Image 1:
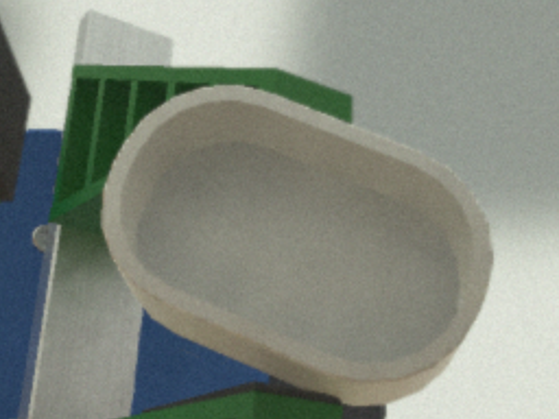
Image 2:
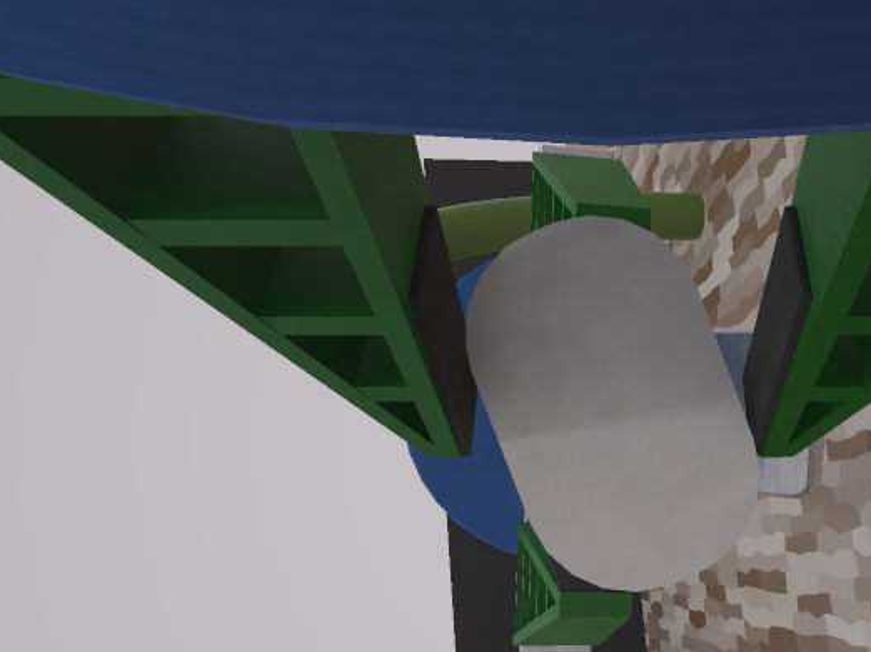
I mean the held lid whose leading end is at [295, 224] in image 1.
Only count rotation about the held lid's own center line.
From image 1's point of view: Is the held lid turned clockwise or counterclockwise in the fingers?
Clockwise
